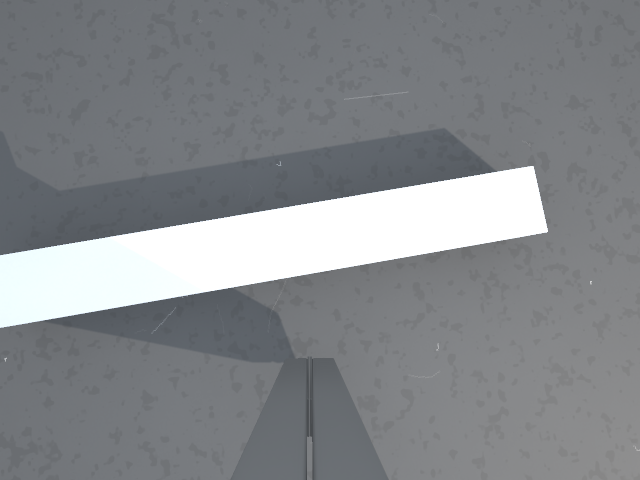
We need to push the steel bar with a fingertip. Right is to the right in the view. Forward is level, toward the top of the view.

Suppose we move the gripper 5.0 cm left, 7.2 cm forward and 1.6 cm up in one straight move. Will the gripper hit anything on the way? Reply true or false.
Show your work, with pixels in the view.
Path of the gripper's tip: (309, 373) to (149, 148)
Height above the table: 1.1 cm to 2.7 cm
After 3.0 cm, a finger hits the steel bar at (237, 286).
Answer: true

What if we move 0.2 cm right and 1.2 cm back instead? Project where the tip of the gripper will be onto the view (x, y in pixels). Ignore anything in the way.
(314, 409)

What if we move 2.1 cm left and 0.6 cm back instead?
(247, 391)

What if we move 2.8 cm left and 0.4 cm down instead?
(229, 370)
